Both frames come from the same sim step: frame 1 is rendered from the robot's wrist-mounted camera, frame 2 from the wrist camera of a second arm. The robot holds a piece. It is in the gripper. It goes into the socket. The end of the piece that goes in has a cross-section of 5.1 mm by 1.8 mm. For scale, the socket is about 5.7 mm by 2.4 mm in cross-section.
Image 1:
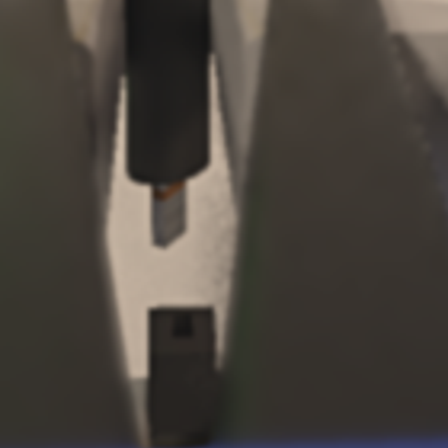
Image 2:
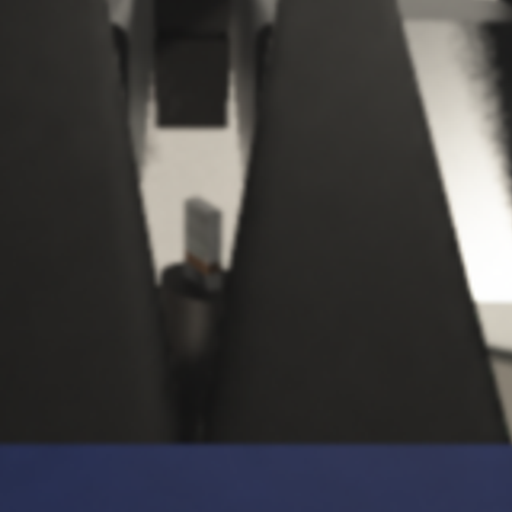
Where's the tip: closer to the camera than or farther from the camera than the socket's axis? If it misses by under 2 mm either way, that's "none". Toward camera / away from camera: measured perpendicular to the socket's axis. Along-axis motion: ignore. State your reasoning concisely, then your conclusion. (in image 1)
Image 1: tip at (169, 238), socket at (181, 325)
Image 2: tip at (202, 204), socket at (191, 113)
Let g be the gap along the axis, d the offset away from image 1's camera, and s the offset to the right in image 1
s ≈ -1.2 mm
In image 1 it looks 9.1 mm out along the axis: 0.9 g + 0.44 d = 9.1
In image 2 it looks 9.5 mm out along the axis: 0.95 g - 0.32 d = 9.5
Solving: g = 10.0 mm, d = 0.1 mm
=> none
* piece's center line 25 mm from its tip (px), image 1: (167, 17)
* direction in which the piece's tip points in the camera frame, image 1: [0.00, 0.98, 0.20]
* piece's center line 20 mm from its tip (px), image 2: (201, 385)
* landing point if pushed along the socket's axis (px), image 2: (202, 112)
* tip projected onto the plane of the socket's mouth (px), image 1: (171, 325)
